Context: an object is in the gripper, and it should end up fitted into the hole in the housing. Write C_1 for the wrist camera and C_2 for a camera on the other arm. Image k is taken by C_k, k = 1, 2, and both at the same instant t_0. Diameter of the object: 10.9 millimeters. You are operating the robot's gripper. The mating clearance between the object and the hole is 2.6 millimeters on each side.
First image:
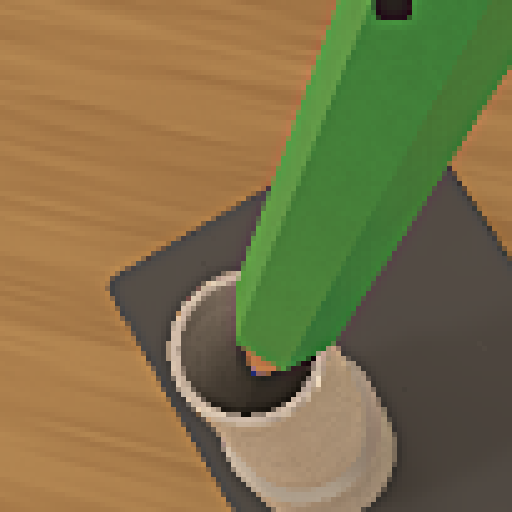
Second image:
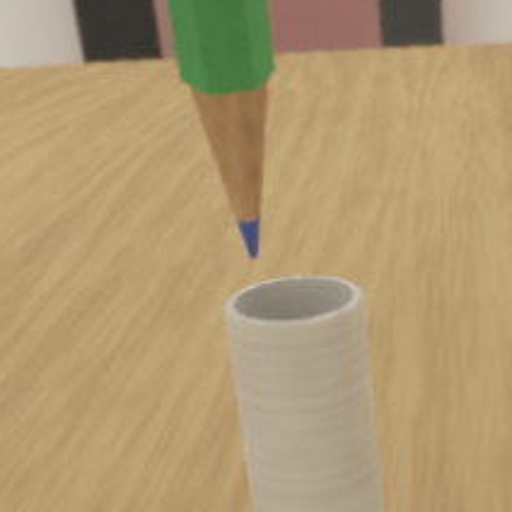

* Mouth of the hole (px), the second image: [293, 298]
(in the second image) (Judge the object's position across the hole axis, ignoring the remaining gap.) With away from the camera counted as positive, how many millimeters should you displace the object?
2.6 mm
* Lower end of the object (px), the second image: [253, 256]
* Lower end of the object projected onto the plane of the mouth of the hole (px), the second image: [260, 308]
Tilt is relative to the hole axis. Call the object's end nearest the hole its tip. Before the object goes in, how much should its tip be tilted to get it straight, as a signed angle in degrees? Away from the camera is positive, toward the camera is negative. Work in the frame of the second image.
-15°
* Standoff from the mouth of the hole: 0.73 cm
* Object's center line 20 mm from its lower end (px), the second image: [233, 115]
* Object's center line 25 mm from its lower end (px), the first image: [283, 316]
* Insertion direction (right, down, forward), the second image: [0.05, 0.90, 0.43]
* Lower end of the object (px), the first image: [257, 371]
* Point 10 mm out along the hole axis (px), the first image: [232, 325]
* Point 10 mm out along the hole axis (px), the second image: [285, 227]
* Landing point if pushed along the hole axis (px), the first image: [267, 386]
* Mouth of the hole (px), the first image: [247, 347]
